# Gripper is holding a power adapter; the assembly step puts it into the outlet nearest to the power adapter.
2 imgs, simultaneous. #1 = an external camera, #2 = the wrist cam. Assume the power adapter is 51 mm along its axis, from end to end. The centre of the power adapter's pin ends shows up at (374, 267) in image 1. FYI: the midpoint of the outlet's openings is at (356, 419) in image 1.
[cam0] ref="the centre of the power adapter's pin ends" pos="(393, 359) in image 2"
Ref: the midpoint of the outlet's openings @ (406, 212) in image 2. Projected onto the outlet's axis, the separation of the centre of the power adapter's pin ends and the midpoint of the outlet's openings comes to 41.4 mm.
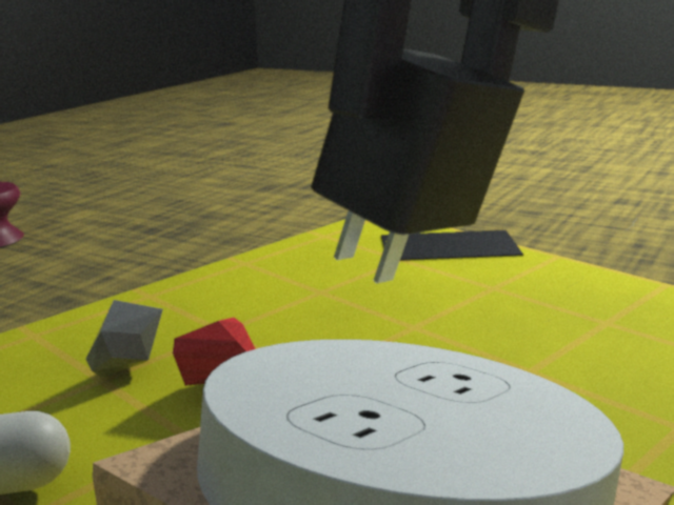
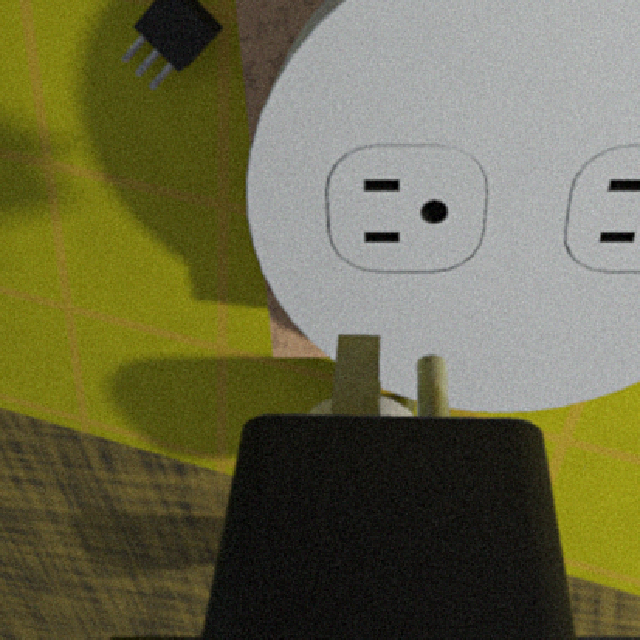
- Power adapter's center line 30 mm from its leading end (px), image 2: (390, 577)
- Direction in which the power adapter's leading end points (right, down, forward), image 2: [0.02, -0.66, 0.75]
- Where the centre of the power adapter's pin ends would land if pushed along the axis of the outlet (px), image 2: (392, 220)
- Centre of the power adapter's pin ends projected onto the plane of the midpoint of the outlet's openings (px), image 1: (356, 425)

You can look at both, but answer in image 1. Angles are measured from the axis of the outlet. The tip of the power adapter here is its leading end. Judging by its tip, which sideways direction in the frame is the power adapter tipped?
Left

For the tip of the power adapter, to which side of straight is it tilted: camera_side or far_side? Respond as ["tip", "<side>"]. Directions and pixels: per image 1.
["tip", "far_side"]

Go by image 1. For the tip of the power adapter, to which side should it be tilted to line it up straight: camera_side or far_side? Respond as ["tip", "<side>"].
["tip", "camera_side"]

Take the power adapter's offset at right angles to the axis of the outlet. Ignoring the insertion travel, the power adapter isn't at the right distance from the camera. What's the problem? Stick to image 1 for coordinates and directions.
It's too close to the camera.

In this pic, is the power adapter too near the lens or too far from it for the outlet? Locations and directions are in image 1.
Too near

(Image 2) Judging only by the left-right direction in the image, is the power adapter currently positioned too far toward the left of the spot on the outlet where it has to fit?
Yes

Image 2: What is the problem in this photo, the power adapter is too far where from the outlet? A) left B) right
A

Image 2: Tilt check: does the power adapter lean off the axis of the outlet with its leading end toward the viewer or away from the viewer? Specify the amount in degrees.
Toward, 14.3°

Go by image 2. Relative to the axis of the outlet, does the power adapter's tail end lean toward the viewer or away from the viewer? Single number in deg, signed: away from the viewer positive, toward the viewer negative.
14.3
